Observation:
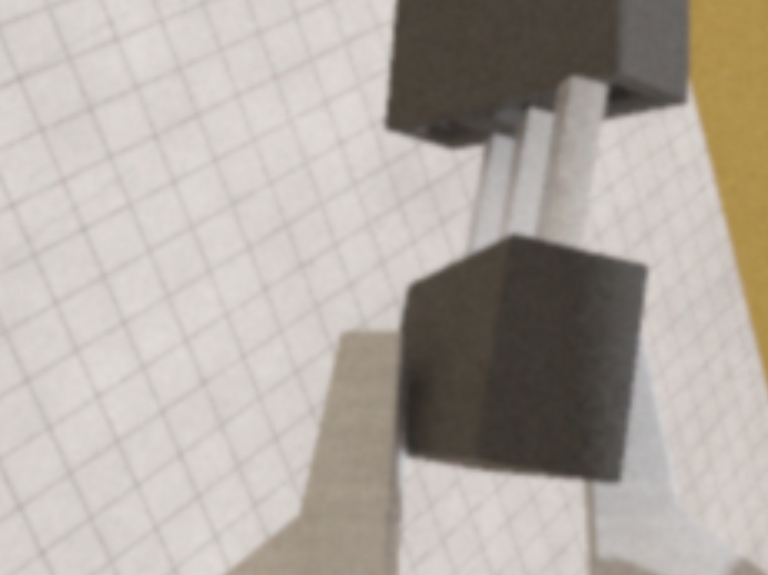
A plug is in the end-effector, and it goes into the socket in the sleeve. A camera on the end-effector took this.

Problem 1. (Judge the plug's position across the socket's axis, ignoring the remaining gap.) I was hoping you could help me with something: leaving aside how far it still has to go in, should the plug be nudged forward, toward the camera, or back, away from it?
back
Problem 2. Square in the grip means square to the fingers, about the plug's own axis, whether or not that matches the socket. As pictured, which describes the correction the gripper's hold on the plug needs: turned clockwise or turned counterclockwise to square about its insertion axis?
It needs to be turned counterclockwise.
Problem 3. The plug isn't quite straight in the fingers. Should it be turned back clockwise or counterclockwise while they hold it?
It should be turned back counterclockwise, 20 degrees.
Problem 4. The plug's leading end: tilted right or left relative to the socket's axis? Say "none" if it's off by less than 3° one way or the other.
right
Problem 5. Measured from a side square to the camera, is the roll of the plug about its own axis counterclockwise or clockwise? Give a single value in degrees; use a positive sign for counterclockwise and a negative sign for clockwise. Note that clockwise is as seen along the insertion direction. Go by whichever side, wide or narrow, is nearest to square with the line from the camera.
-17
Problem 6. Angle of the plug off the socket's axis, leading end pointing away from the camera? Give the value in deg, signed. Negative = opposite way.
2
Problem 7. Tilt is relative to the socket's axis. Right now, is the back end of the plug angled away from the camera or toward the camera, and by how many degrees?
Toward the camera, 2 degrees
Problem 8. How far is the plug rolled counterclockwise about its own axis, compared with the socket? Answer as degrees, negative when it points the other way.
28
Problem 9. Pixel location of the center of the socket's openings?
(527, 116)
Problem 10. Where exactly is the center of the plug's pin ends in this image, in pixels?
(540, 116)
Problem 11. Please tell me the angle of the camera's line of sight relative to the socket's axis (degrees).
74°
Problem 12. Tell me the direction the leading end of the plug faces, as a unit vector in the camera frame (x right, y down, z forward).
[0.16, -0.93, 0.32]
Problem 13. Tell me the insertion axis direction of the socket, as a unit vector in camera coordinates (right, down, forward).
[0.05, -0.96, 0.29]
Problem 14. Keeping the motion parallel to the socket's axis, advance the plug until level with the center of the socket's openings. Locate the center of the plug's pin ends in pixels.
(540, 102)
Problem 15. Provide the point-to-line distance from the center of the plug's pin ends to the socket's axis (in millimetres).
5.7 mm
